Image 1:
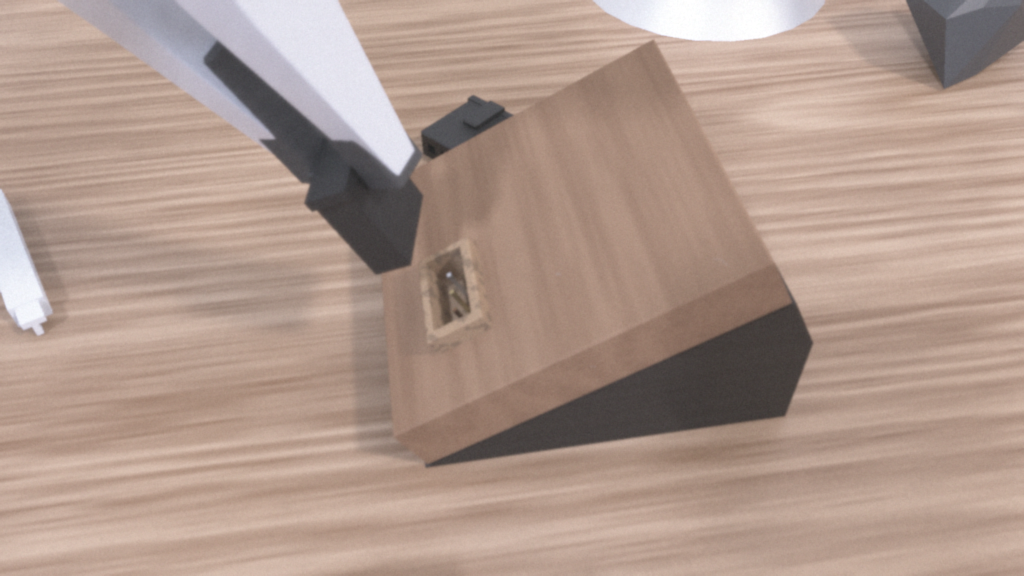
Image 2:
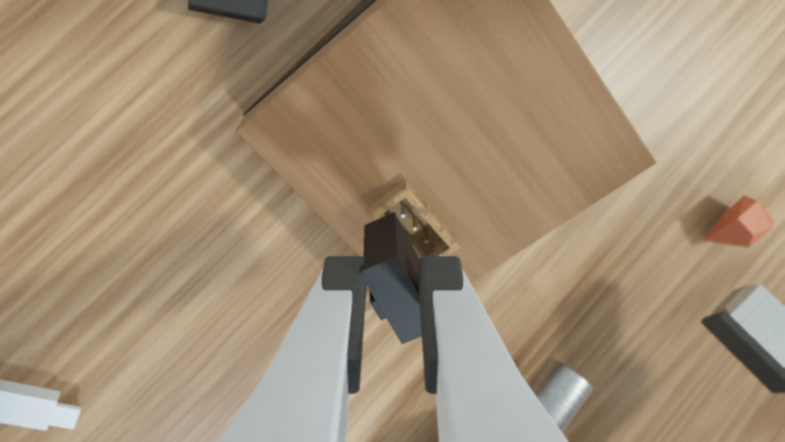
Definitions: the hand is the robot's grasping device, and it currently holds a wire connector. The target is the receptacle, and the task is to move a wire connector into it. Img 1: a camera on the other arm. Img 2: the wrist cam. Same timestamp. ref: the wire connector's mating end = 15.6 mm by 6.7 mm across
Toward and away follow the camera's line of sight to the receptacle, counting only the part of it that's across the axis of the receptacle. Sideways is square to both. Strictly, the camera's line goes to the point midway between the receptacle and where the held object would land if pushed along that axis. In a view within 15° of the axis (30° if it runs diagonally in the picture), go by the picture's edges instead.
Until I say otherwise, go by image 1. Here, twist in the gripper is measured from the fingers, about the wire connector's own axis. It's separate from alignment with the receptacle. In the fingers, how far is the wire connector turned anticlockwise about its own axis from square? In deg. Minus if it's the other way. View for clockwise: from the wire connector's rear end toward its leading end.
25
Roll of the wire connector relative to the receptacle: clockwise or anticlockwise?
clockwise
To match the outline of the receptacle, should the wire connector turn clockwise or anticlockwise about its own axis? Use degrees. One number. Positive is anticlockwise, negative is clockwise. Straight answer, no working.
14
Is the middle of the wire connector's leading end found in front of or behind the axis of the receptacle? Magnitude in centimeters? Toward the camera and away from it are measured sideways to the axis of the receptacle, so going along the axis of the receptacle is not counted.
behind, 0.49 cm
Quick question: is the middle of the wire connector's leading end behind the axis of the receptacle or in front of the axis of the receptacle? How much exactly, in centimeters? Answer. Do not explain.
behind, 0.49 cm
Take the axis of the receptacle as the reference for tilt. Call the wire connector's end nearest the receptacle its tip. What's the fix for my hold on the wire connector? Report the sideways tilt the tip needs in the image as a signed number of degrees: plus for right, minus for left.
2°
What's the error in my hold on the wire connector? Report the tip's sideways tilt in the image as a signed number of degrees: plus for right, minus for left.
-2°
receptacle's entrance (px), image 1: (447, 286)
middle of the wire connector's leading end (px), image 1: (401, 235)
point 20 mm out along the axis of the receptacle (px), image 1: (380, 214)
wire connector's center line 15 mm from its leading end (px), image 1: (350, 175)
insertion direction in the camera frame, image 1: [0.47, 0.56, 0.69]
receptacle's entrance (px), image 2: (415, 232)
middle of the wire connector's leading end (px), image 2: (396, 248)
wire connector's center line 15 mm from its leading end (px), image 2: (398, 288)
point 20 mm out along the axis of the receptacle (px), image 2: (418, 283)
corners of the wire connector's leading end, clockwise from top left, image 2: (364, 224), (394, 210), (426, 271), (397, 283)
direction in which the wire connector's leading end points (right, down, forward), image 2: [-0.03, -0.45, 0.89]
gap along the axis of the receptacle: 1.10 cm
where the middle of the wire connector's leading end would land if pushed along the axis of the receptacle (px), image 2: (395, 222)
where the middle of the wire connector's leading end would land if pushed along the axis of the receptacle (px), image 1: (435, 272)
